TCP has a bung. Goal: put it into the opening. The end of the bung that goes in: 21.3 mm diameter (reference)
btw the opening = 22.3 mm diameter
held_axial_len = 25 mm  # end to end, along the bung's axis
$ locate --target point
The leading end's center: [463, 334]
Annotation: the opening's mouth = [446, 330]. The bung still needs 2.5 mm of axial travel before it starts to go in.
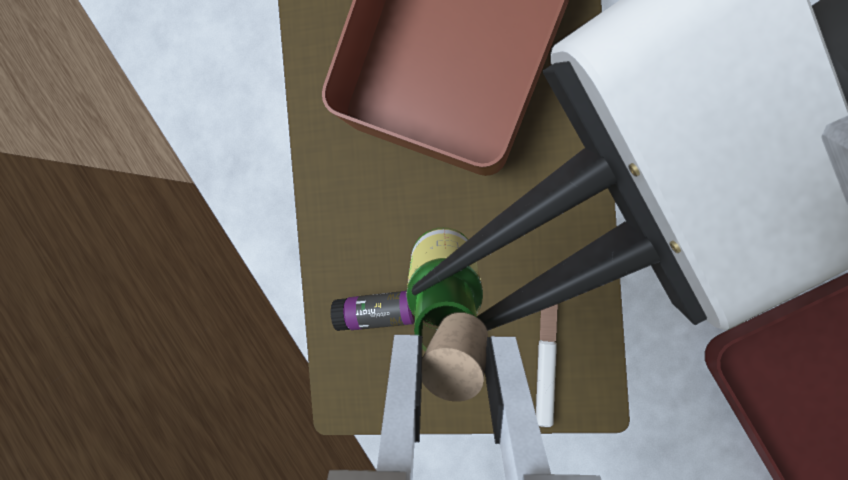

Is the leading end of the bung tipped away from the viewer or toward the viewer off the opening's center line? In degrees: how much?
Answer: 4 degrees toward
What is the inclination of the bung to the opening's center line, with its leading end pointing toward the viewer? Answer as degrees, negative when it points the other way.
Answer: +4
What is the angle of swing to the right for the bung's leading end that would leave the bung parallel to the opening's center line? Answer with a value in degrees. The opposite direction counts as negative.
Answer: -14
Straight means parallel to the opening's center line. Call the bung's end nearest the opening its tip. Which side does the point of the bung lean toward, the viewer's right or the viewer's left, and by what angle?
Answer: The viewer's right, 14°
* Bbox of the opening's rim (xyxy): [418, 305, 474, 355]
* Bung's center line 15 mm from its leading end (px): [456, 357]
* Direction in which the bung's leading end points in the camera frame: [0.24, -0.41, 0.88]
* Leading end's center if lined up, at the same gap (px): [446, 334]
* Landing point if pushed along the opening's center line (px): [463, 330]
